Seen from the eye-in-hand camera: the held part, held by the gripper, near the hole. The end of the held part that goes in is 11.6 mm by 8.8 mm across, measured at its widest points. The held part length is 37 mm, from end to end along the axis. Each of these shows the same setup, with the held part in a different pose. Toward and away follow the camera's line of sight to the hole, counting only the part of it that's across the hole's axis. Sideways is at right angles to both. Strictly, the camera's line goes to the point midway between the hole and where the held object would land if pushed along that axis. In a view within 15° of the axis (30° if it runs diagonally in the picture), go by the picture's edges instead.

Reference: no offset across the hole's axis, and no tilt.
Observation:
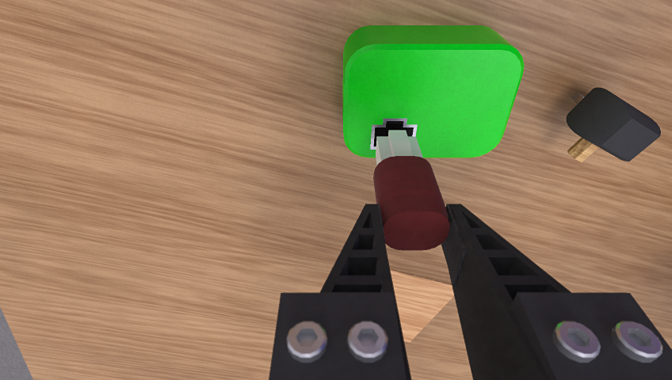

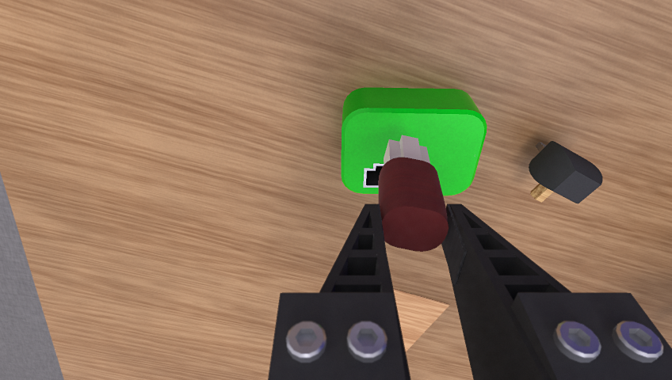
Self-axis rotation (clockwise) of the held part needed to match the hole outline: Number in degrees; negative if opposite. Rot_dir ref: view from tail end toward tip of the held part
-9

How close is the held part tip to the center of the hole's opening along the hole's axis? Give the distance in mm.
18 mm

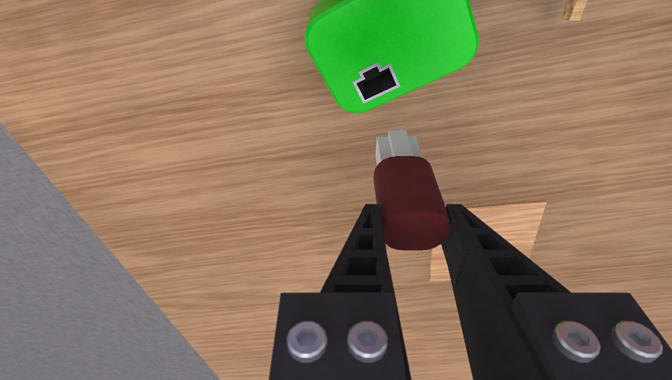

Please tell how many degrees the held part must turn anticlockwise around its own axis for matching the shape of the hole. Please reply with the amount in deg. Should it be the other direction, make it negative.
28

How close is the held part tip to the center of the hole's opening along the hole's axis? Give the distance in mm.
25 mm

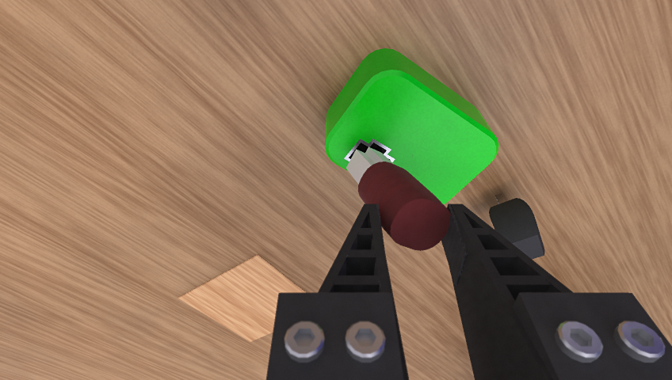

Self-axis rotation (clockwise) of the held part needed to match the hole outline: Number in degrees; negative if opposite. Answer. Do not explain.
3

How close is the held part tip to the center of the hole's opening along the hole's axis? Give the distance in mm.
5 mm

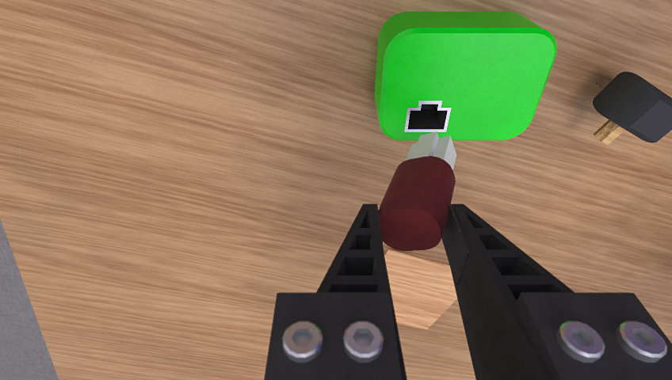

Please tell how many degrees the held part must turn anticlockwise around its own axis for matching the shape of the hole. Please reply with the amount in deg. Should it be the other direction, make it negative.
-26

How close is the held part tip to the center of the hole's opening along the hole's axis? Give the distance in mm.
14 mm

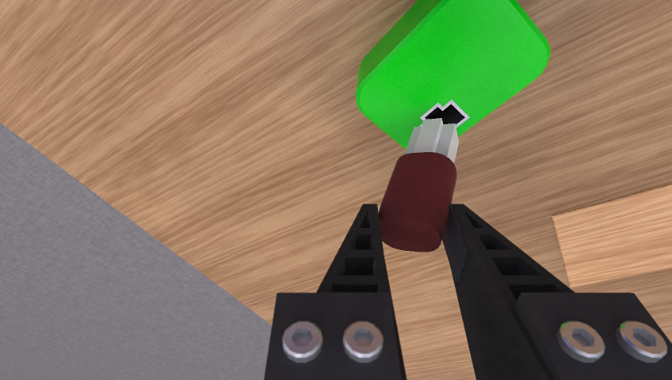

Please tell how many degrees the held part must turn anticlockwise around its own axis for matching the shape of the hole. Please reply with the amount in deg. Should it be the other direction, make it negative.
29

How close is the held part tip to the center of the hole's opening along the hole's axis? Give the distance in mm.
12 mm

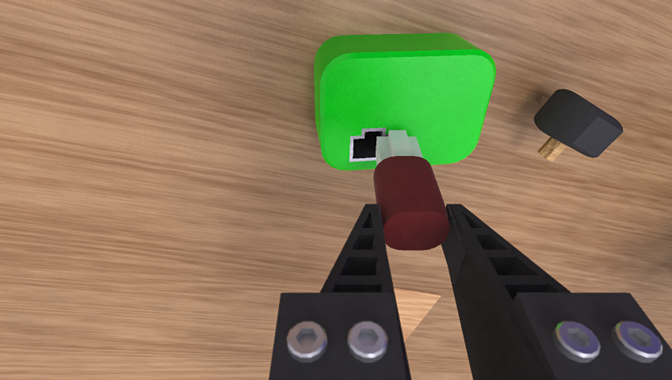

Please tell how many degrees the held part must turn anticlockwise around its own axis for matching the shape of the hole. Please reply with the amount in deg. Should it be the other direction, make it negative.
-1

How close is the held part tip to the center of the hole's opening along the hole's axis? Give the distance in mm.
1 mm

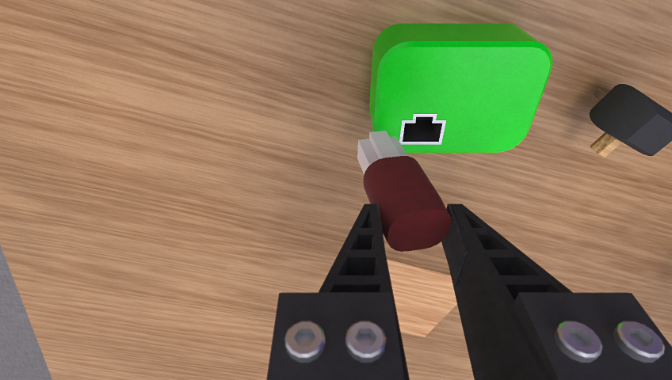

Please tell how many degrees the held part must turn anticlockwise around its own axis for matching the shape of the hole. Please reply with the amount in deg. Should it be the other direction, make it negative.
0

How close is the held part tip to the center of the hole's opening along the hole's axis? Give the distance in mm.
9 mm
